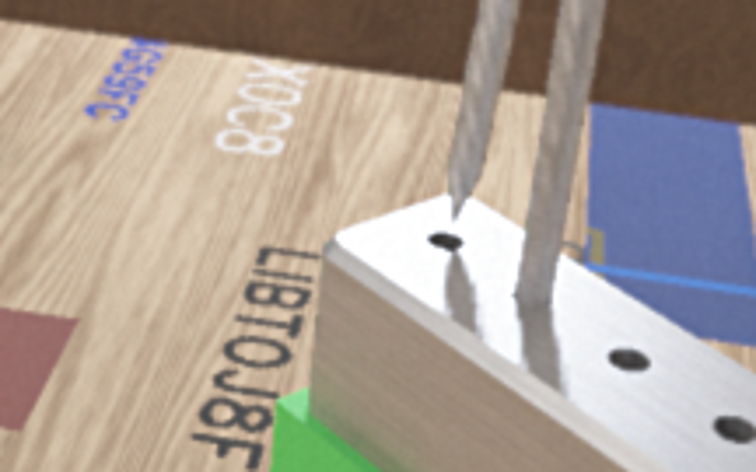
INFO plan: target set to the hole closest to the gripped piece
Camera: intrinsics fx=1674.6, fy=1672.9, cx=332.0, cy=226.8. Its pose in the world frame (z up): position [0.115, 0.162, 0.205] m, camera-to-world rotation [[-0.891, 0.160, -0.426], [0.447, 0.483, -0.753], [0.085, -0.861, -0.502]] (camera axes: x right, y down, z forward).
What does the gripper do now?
Tilt the gripped piece's tail end 4° to the left and 11° nearer to the camera, pivoting on its leading end. Move the gripped piece 0.7 mm to the left and 2.6 mm nearer to the camera. Then guide it straight in.

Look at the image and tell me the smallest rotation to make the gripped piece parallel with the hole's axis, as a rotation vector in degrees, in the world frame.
[-7, 9, 0]

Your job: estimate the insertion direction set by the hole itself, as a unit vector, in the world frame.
[0.00, 0.00, -1.00]

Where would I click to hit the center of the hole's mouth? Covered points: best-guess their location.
[445, 240]

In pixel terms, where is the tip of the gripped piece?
[453, 222]

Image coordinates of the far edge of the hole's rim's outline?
[447, 231]

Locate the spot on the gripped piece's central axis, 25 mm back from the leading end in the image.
[494, 28]

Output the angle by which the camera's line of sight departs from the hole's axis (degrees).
60°

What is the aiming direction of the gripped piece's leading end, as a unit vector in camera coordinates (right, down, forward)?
[-0.17, 0.93, 0.34]

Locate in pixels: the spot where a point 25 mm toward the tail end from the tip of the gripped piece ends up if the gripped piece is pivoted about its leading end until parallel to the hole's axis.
[479, 38]

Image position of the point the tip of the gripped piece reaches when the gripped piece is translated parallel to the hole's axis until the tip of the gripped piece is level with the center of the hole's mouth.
[452, 231]
